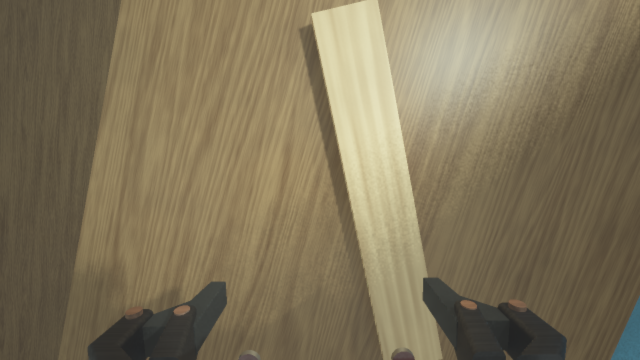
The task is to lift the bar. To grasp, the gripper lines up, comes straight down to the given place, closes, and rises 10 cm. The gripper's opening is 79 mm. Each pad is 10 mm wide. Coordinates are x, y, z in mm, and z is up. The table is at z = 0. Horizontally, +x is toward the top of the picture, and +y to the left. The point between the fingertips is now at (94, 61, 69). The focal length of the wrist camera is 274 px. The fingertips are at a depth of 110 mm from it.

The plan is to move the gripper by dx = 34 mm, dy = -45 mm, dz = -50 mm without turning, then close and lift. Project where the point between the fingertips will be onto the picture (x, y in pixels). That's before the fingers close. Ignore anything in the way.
(403, 188)

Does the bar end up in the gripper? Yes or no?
No

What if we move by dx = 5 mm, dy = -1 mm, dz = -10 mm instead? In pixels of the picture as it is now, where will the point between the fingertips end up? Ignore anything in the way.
(325, 268)

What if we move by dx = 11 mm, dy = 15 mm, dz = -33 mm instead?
(294, 238)

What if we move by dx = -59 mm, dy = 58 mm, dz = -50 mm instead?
(228, 338)
